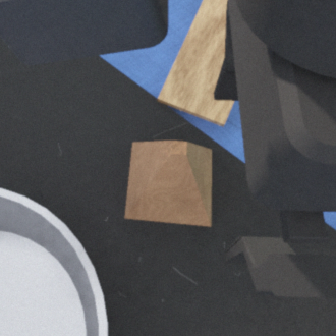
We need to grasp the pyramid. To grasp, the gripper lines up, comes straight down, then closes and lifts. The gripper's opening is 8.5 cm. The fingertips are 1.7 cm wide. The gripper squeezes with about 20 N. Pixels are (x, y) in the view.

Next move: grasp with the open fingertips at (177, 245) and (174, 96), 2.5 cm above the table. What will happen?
It's held firmly, and lifts cleanly.
